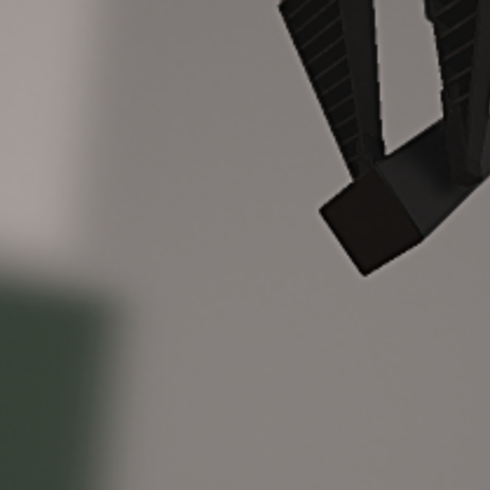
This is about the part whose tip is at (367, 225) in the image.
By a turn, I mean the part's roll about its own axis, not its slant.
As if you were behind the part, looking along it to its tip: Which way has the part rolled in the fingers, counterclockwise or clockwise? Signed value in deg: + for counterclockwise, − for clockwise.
-10
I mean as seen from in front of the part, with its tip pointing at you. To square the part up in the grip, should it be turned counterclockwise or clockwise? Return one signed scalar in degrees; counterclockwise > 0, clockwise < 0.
-10
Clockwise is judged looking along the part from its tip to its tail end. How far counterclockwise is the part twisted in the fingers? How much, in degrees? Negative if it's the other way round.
10
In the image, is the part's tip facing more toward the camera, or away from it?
Toward
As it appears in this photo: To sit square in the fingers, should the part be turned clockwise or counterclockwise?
Clockwise
